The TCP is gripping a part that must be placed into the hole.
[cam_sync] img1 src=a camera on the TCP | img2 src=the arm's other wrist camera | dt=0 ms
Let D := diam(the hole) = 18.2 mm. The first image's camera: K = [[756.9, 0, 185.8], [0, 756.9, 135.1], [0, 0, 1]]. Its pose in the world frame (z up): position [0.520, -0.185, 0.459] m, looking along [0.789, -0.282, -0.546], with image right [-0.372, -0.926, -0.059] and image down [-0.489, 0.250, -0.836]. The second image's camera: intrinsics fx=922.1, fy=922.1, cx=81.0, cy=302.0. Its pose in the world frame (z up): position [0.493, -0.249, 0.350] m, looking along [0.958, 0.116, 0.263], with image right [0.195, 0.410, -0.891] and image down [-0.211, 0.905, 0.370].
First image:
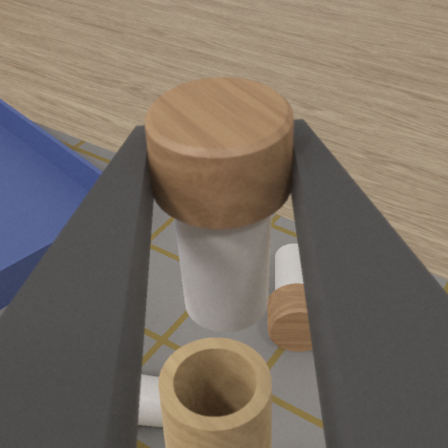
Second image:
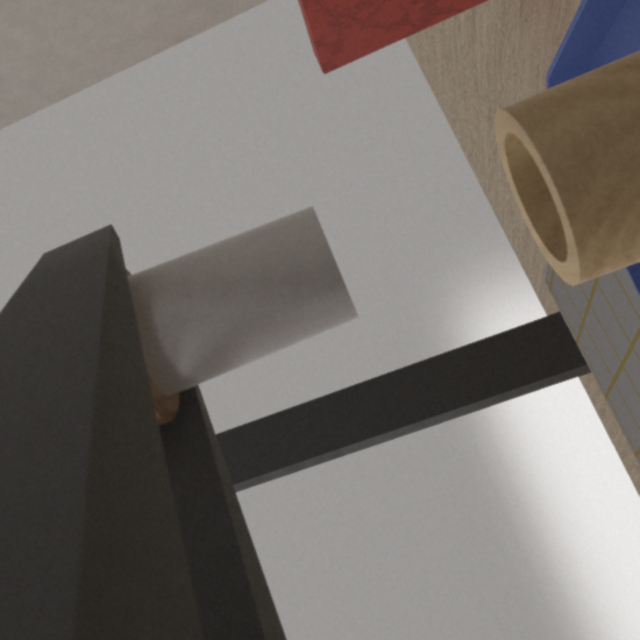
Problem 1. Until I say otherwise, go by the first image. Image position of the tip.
[226, 300]
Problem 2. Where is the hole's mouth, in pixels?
[214, 381]
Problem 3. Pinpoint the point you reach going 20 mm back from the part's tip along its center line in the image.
[223, 221]
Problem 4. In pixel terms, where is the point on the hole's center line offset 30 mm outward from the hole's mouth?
[208, 279]
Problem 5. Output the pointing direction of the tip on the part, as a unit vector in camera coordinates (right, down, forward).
[0.06, 0.84, 0.55]
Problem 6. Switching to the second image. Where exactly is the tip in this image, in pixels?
[335, 261]
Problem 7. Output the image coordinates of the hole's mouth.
[534, 197]
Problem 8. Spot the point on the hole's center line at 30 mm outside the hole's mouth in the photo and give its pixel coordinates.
[312, 284]
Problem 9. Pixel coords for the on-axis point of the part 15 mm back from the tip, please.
[231, 303]
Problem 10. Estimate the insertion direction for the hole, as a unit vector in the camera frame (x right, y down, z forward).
[0.89, -0.37, -0.26]
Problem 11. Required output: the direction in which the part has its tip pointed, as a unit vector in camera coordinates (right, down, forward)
[0.89, -0.37, -0.26]
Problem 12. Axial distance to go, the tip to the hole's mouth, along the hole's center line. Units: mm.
26.0 mm
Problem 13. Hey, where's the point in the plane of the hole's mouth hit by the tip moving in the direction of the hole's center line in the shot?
[534, 183]
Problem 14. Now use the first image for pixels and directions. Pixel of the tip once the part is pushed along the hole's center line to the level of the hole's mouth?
[230, 387]
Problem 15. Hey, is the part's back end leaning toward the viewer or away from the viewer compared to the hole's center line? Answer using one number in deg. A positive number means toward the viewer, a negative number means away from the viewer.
0
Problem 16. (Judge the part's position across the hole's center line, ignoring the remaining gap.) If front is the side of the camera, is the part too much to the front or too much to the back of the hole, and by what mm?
Too much to the front, 1.8 mm.
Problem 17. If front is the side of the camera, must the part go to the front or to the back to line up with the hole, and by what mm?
To the back, 1.8 mm.
